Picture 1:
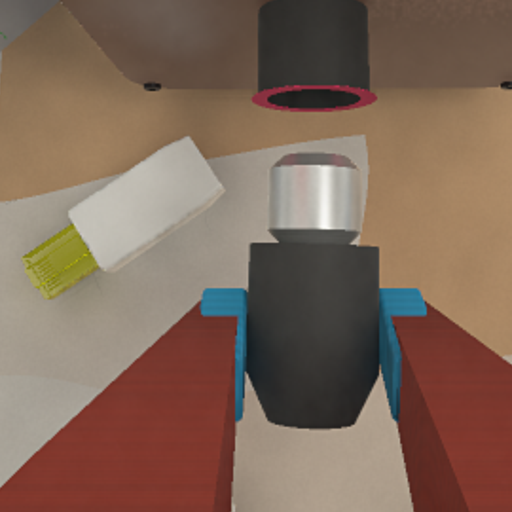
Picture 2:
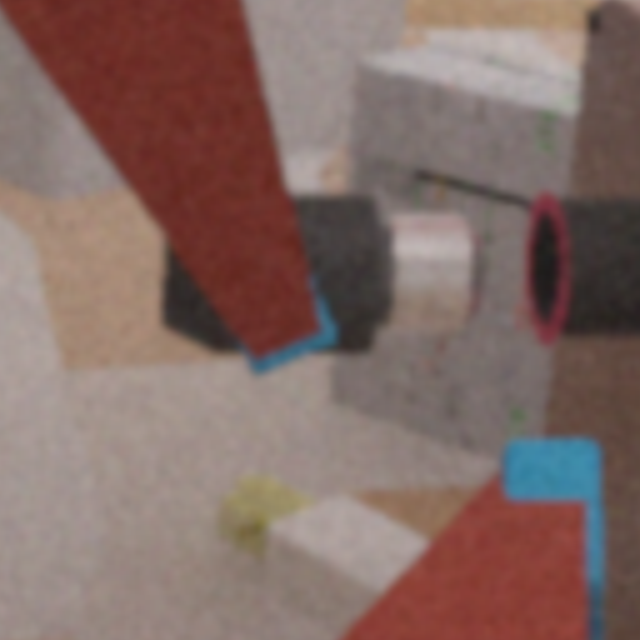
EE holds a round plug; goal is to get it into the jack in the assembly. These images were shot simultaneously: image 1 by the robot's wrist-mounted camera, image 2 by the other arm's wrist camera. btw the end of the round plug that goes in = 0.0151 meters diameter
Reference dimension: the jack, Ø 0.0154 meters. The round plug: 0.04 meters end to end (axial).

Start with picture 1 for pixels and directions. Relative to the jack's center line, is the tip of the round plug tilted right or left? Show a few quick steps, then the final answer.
Tip at [315, 157]
30 mm back along its center line: [312, 352]
If it were straight, that would be at [318, 352]
The difference has a component of 5.7 px left
At about 6.54 px/mm, that's 5.7 / 6.54 = 0.9 mm
Its tail end leans asin(0.9 / 30) = 2° that way, so its tip points right
Answer: right
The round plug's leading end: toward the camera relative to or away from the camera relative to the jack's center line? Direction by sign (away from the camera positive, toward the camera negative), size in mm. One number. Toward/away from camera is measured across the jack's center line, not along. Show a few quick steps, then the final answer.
Picture 1: tip at [315, 157], jack at [313, 99]
Picture 2: tip at [475, 274], jack at [545, 267]
Let g be the gap along the axis, d the offset away from picture 1's camera, and s the offset to the right in picture 1
s ≈ 0.2 mm
In picture 1 it looks 9.4 mm out along the axis: 0.98 g + 0.21 d = 9.4
In picture 2 it looks 0.9 mm across the axis (down is positive): 0.95 d + 0.31 s = 0.9
Solving: g = 9.4 mm, d = 0.9 mm
Answer: 0.9
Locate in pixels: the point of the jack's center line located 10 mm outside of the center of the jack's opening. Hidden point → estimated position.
[314, 160]
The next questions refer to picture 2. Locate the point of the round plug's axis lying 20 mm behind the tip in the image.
[322, 273]
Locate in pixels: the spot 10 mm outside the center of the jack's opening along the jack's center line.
[471, 267]
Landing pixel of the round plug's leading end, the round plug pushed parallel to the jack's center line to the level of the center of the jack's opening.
[545, 274]
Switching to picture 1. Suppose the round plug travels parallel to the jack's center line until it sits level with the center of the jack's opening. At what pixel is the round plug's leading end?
[314, 100]
